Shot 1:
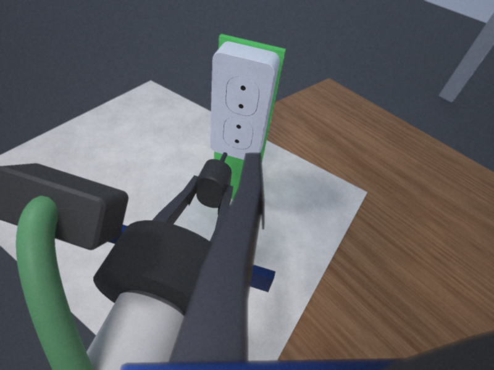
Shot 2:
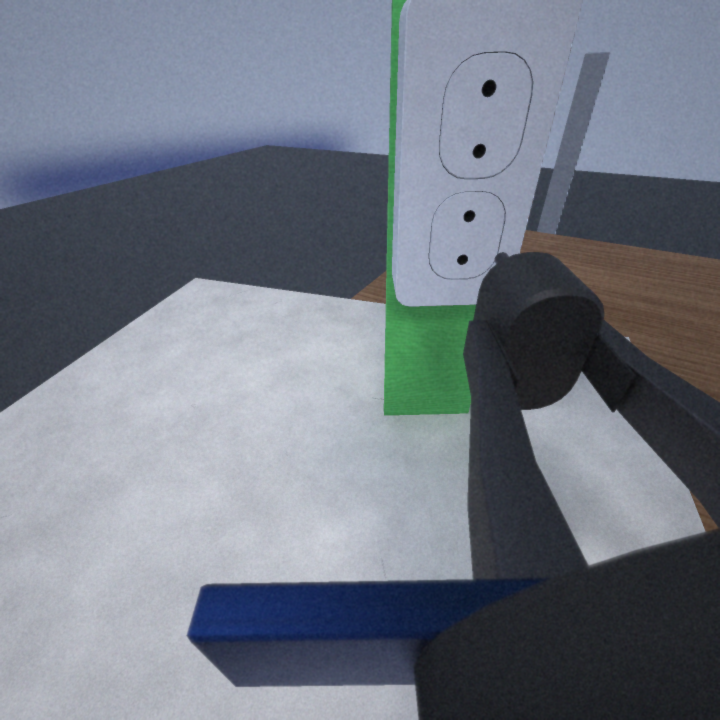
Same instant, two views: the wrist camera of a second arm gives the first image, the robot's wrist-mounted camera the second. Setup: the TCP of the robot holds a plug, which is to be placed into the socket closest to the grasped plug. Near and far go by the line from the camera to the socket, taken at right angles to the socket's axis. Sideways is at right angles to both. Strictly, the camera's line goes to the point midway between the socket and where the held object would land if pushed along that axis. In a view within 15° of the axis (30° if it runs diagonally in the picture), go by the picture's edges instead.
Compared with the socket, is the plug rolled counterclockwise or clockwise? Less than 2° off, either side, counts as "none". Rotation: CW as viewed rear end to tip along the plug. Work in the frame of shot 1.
none
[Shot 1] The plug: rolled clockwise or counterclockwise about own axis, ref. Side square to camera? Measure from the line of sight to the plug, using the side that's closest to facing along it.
counterclockwise
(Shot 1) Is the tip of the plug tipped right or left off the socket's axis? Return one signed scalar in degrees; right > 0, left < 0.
0
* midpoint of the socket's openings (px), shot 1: (237, 134)
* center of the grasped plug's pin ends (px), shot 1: (224, 161)
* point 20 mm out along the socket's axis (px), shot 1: (231, 146)
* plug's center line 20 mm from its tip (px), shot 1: (217, 176)
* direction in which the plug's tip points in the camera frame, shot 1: [0.26, -0.70, 0.66]
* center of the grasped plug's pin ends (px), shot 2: (494, 284)
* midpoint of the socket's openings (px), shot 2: (465, 238)
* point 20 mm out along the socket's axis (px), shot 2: (477, 257)
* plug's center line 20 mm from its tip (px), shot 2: (514, 315)
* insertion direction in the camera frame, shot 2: [0.00, -0.63, 0.78]
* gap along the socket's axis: 43 mm
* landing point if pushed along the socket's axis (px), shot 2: (466, 238)
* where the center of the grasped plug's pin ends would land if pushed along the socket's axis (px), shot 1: (237, 134)
